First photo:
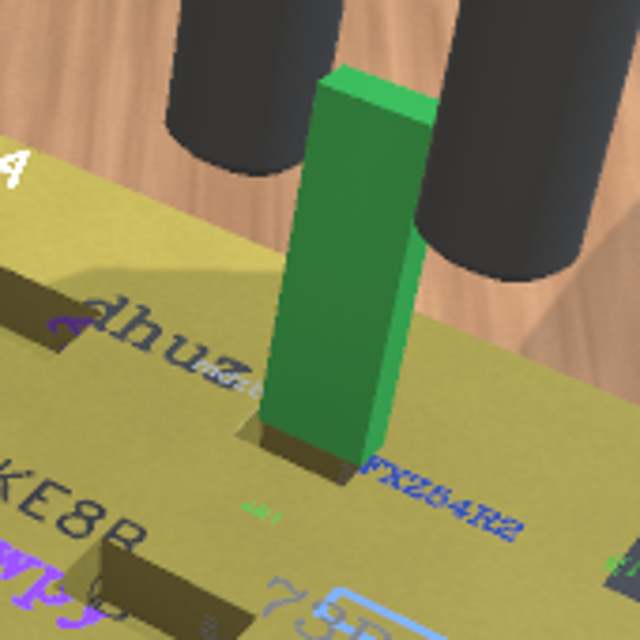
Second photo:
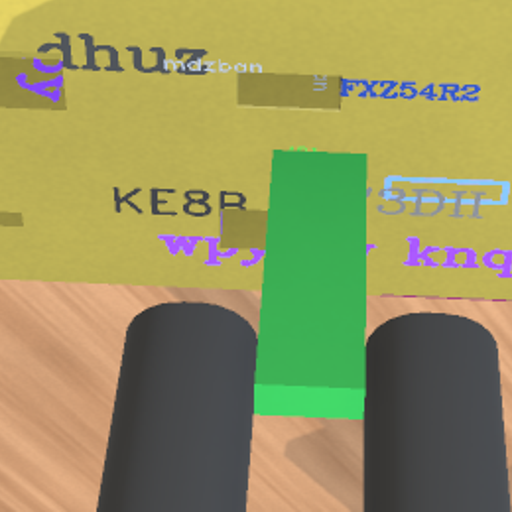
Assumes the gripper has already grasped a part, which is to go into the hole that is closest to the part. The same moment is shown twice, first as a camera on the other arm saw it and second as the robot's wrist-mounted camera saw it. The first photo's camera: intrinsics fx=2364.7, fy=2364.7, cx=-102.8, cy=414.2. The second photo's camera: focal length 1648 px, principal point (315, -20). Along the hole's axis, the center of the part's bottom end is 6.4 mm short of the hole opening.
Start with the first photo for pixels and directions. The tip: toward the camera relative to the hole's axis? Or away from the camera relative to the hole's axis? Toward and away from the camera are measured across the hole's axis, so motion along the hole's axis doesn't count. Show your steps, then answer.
The first photo: tip at (320, 432), hole at (302, 442)
The second photo: tip at (319, 166), hole at (288, 92)
Let g be the gap along the axis, d the offset away from the first photo's camera, and s the offset to the right in the first photo
s ≈ 1.3 mm
In the first photo it looks 1.0 mm out along the axis: 0.73 g + 0.68 d = 1.0
In the second photo it looks 7.5 mm out along the axis: 0.73 g - 0.61 d - 0.32 s = 7.5
Solving: g = 6.4 mm, d = -5.4 mm
=> toward

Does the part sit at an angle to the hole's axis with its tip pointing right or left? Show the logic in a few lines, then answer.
Tip at (320, 432)
30 mm back along its center line: (383, 111)
If it were straight, that would be at (356, 135)
The difference has a component of 24.9 px right
At about 13.67 px/mm, that's 24.9 / 13.67 = 1.8 mm
Its back end leans asin(1.8 / 30) = 3° that way, so its tip points left
=> left

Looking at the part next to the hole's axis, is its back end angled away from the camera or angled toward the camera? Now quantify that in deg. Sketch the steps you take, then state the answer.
If it were straight, the part would be seen about 47° from end-on
It's seen about 55° from end-on
Its back end leans 55 - 47 = 8° away from the camera, so its tip points toward the camera
=> away, 8 deg

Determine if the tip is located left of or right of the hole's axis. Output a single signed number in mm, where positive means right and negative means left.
1.3
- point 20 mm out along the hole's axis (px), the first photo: (323, 261)
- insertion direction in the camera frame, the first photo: [0.03, 0.74, 0.68]
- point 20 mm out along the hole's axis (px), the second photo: (278, 243)
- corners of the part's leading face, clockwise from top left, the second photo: (272, 149), (366, 153), (365, 182), (272, 178)
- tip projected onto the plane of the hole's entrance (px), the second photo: (321, 120)
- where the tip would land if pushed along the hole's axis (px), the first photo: (313, 487)
